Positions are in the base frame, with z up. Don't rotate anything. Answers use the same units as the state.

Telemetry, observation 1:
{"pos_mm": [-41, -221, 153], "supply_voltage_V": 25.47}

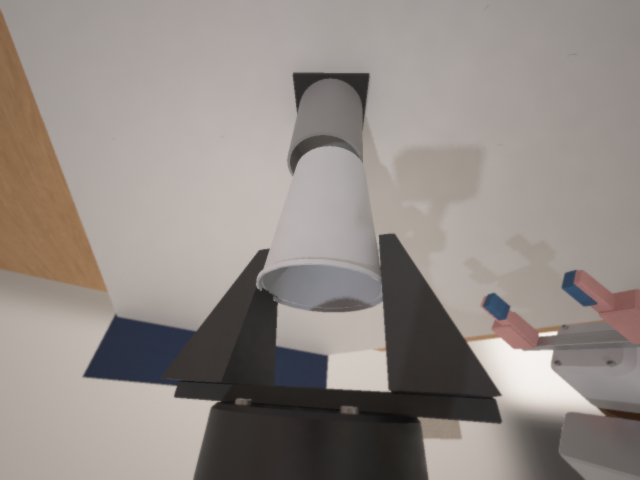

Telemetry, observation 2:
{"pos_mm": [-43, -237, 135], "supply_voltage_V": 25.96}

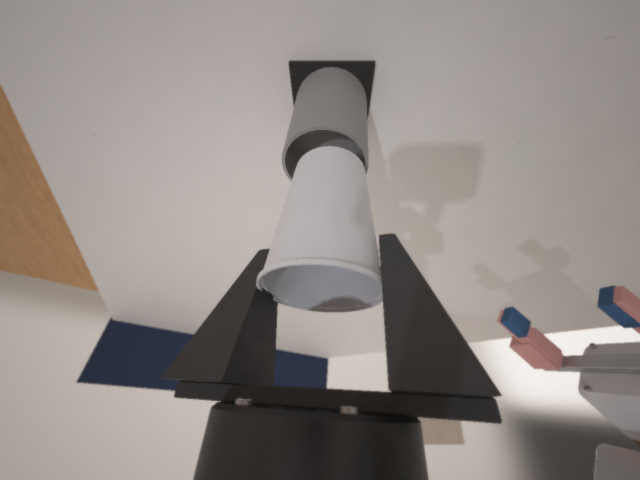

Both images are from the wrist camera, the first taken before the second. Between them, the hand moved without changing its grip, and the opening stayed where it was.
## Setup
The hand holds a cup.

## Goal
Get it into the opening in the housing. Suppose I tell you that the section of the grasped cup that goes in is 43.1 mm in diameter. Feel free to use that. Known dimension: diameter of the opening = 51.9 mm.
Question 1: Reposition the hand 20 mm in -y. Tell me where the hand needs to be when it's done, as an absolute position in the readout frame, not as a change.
[-43, -257, 135]
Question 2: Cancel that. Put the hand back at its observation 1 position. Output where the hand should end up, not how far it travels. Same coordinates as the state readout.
[-41, -221, 153]
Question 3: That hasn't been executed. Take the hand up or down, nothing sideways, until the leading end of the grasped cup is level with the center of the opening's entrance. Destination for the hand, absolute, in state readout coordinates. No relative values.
[-43, -237, 125]
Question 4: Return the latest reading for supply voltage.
25.96 V
